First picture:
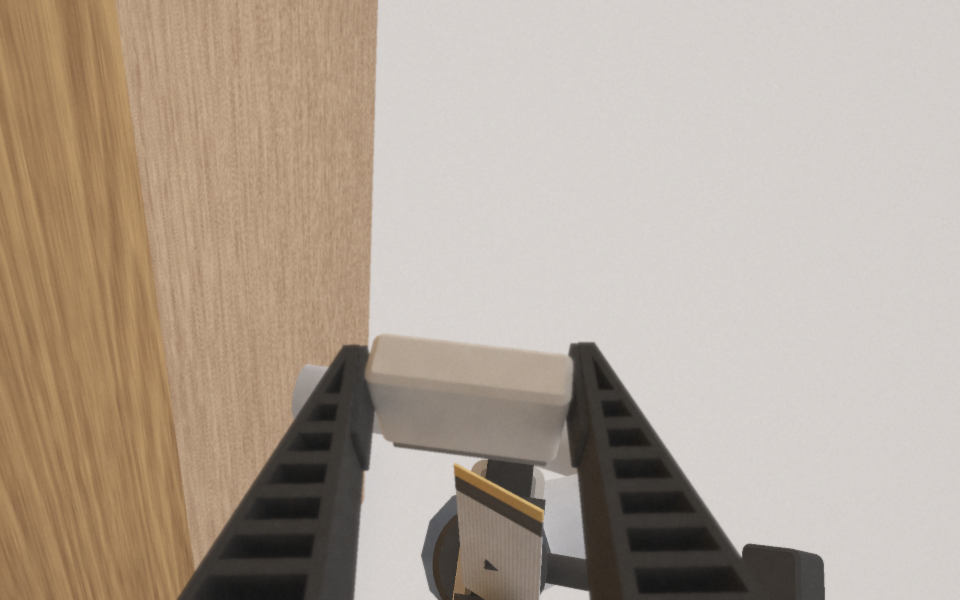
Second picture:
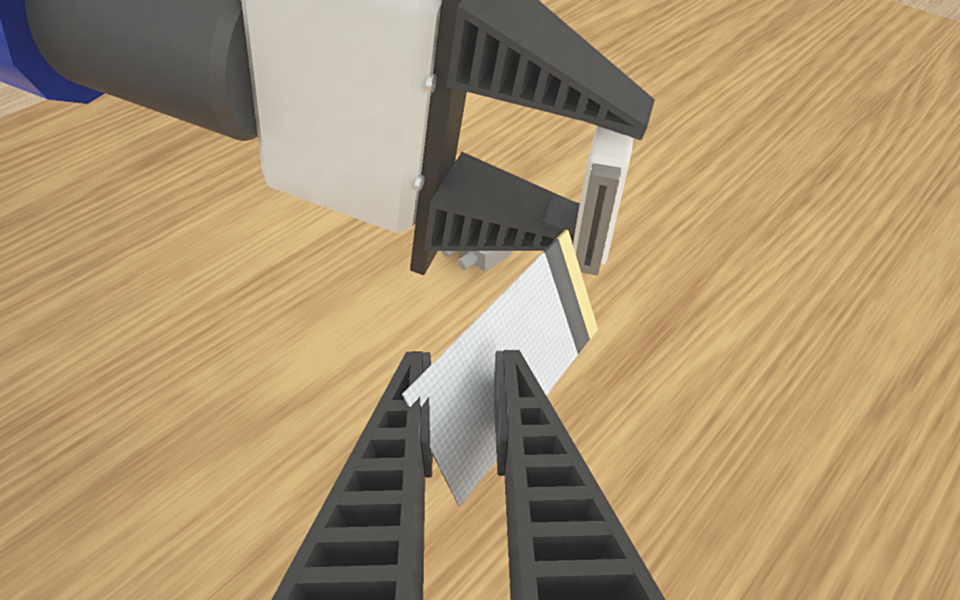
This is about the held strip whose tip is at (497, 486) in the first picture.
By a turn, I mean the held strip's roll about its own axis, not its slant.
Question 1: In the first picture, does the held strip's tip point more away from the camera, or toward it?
Toward
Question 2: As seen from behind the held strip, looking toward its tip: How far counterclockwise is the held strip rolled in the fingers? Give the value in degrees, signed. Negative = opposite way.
24
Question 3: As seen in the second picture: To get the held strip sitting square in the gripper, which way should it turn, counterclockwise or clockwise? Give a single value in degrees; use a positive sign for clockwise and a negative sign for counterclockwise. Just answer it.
24
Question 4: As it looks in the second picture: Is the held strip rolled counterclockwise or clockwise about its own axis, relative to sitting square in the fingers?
Counterclockwise
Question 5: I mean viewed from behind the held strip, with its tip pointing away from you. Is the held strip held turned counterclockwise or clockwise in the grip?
Counterclockwise
